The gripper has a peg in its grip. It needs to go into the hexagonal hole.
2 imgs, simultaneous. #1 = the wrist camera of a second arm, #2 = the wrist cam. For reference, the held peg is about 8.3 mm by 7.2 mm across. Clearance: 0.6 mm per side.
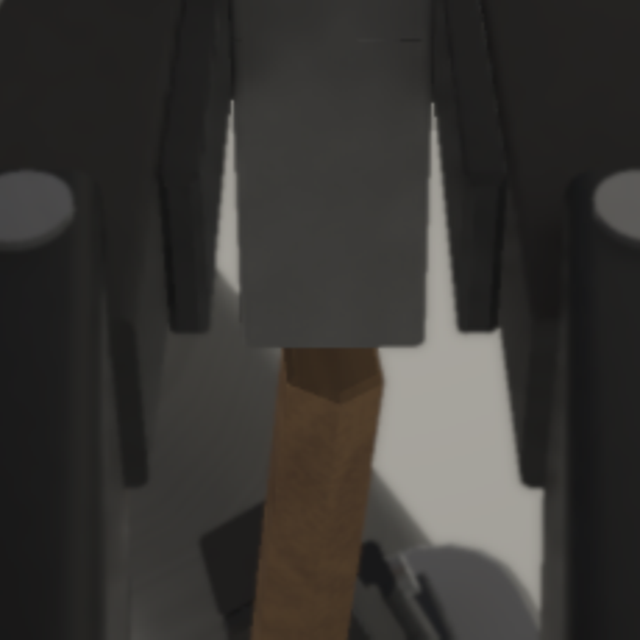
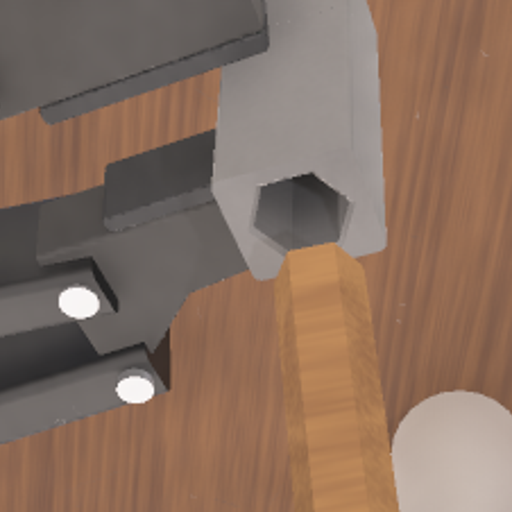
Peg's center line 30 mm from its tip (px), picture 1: (299, 623)
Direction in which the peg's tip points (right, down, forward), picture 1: [0.09, -0.87, -0.48]
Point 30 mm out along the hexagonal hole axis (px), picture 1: (334, 589)
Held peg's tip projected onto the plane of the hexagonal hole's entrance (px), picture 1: (333, 266)
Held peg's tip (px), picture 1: (333, 356)
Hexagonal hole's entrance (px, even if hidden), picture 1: (332, 281)
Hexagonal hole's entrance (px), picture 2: (300, 217)
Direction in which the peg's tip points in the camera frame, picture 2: [-0.10, -0.85, 0.52]
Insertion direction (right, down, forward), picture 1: [-0.01, -0.90, -0.43]

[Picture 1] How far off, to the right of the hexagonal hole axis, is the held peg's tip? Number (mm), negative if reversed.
0

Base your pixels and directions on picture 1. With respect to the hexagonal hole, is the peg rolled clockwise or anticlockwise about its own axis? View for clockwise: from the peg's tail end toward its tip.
Clockwise

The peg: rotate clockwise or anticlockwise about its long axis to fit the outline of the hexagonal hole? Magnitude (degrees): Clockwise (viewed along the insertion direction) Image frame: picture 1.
Anticlockwise, 7°
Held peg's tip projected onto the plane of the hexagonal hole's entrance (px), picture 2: (318, 212)
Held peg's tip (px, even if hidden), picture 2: (317, 271)

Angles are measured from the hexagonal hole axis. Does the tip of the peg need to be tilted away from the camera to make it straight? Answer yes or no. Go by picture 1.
yes

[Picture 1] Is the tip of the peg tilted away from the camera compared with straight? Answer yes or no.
no

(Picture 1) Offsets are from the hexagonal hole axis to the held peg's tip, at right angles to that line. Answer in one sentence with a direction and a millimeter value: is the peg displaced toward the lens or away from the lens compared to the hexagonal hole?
It is displaced 2 mm away from the lens.

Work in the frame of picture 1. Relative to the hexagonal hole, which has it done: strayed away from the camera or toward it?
away
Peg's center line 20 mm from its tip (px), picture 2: (339, 448)
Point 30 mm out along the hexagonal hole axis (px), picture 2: (297, 459)

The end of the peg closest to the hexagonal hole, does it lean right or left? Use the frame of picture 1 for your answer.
It leans right.
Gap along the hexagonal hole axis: 8 mm

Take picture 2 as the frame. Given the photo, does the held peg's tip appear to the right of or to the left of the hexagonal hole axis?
Right

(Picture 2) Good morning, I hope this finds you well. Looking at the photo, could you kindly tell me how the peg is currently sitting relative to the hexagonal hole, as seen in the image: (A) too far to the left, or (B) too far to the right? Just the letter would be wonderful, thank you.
B
